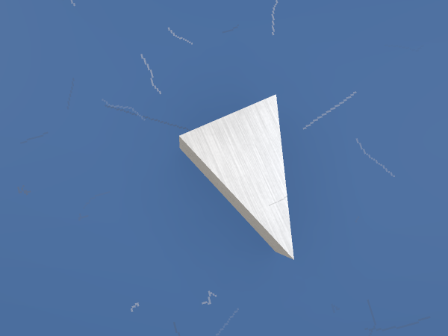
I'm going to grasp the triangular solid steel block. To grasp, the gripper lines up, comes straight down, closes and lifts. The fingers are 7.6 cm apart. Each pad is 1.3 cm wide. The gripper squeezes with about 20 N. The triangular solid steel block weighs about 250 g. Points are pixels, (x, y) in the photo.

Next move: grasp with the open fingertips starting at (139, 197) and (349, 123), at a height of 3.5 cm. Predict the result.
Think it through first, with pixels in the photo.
Way in: clear.
Between the pads: nothing. They close 0.3 cm short of it.
Answer: The fingers miss it, and close on air.
